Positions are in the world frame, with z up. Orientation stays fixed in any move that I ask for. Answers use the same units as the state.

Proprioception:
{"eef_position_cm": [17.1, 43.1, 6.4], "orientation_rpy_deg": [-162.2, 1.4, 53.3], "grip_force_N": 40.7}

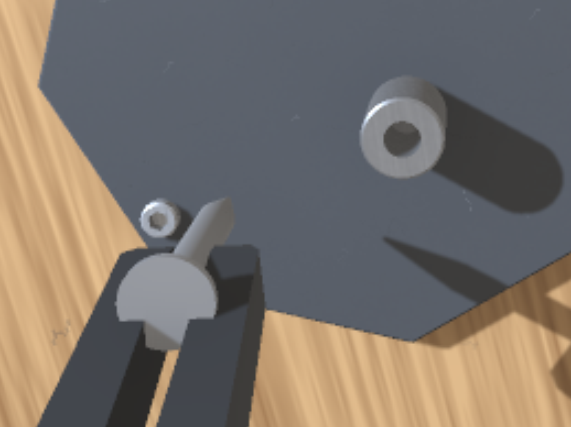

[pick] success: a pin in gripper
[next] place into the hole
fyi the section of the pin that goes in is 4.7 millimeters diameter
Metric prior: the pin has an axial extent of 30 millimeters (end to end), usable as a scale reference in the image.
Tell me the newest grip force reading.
40.7 N
